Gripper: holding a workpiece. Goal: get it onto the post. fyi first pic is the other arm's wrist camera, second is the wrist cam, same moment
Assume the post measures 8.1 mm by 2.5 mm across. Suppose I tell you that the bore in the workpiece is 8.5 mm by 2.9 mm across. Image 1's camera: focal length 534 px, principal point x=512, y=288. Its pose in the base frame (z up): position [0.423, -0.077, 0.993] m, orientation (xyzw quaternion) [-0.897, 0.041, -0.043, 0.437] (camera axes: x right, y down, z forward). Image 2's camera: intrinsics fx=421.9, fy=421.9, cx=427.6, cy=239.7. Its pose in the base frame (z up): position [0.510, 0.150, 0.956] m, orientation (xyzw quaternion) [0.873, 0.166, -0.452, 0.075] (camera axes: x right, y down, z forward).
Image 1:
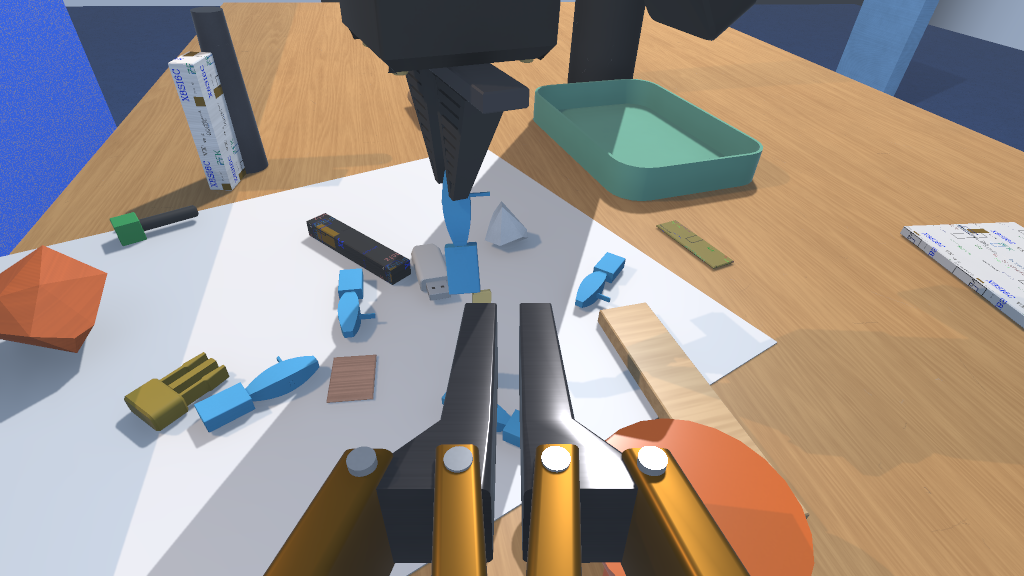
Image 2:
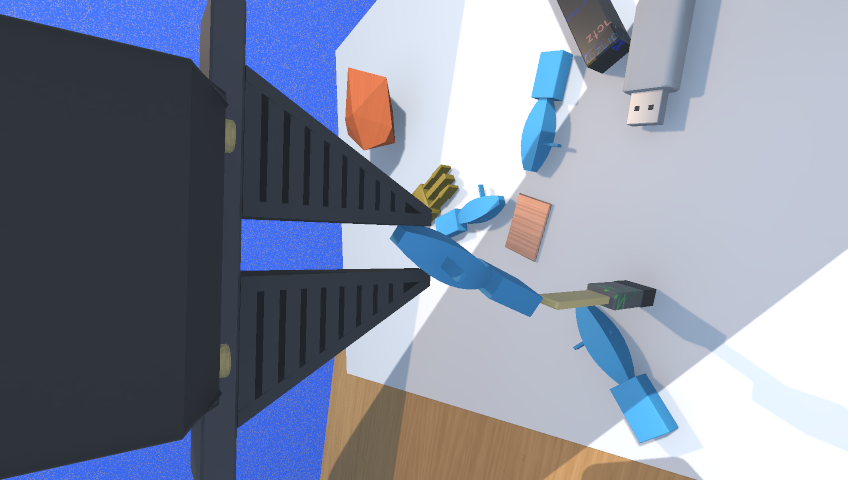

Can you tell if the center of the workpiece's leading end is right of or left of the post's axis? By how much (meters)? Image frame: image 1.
0.0071 m left

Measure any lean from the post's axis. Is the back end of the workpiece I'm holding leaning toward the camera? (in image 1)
No.

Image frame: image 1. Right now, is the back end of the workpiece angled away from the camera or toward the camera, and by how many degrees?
Away from the camera, 20 degrees

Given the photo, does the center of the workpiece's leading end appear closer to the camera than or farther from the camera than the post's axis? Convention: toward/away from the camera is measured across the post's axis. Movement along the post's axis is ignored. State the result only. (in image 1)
Closer

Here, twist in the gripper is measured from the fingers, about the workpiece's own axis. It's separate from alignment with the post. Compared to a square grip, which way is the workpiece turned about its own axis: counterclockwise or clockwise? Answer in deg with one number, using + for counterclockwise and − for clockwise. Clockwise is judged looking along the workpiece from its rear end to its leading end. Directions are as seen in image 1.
-24

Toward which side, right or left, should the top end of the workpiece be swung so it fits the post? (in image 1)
right

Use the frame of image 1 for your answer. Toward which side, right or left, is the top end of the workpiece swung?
left

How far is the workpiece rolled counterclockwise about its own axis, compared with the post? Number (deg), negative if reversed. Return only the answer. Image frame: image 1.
-13
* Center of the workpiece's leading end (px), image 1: x=465, y=291
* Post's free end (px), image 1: x=481, y=291
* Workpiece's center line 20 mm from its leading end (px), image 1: x=460, y=245
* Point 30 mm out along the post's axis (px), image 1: x=482, y=231
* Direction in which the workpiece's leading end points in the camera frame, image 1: [0.06, 0.95, 0.31]
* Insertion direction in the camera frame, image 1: [-0.04, 0.79, 0.61]
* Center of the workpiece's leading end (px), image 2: x=523, y=297
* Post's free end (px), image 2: x=546, y=302
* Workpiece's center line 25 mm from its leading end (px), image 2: x=473, y=272
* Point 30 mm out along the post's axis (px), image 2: x=473, y=309
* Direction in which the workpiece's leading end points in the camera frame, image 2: [0.72, 0.37, 0.59]
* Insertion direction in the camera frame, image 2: [0.81, 0.02, 0.58]
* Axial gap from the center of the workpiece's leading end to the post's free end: 0.0018 m
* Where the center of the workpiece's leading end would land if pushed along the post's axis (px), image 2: x=527, y=297
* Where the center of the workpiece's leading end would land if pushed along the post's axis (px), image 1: x=465, y=294

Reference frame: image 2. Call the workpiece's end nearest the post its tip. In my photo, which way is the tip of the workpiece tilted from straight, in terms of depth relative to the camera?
Away from the camera

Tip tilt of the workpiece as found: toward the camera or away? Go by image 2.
As found, the tip is tilted 8° away from the camera.

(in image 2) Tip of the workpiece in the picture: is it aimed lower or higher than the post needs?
lower

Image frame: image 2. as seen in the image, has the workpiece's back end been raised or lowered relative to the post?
it's been raised.
